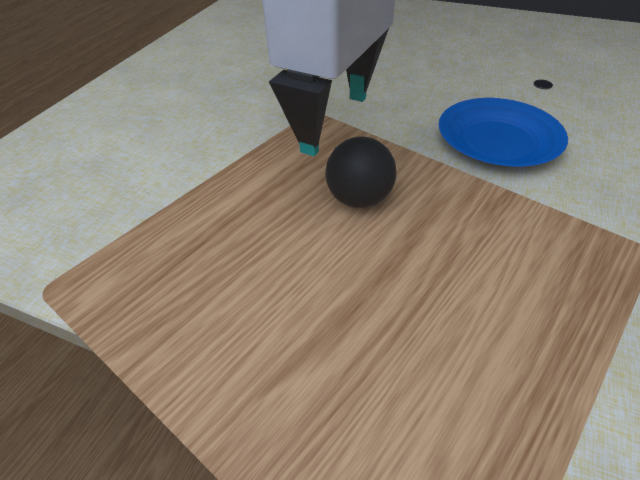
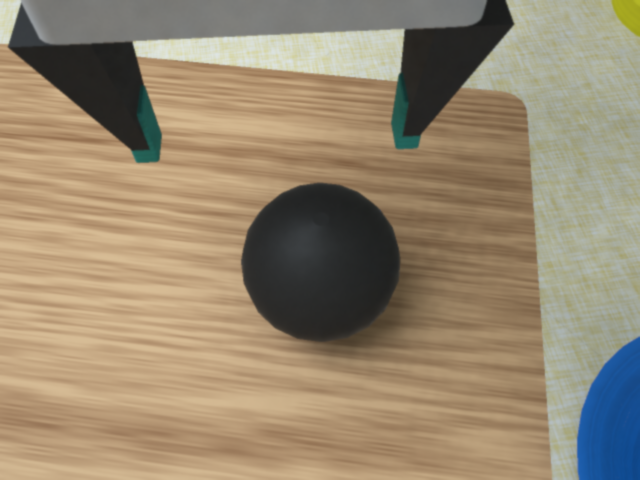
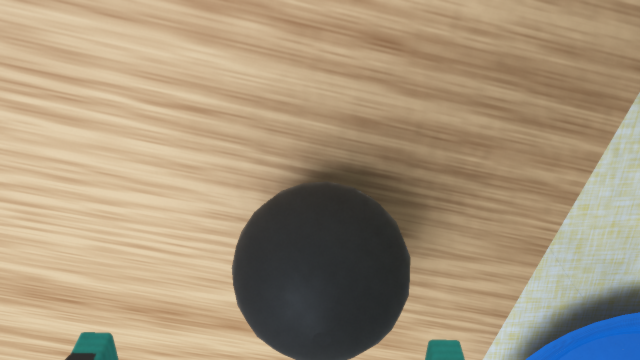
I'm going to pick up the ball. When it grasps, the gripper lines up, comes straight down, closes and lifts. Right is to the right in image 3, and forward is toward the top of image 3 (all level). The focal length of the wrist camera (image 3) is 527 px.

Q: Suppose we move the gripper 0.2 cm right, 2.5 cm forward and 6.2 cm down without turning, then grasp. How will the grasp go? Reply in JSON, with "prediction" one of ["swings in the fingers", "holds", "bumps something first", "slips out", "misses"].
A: {"prediction": "misses"}

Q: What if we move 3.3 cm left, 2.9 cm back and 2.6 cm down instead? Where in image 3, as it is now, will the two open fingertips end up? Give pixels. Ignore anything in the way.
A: [66, 347] and [314, 352]

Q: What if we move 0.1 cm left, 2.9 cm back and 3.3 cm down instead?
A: [158, 332] and [398, 337]

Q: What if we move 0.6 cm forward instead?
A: [112, 334] and [427, 341]

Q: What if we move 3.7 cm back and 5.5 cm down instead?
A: [178, 304] and [393, 308]

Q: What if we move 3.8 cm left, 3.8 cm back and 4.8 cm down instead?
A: [81, 318] and [301, 323]
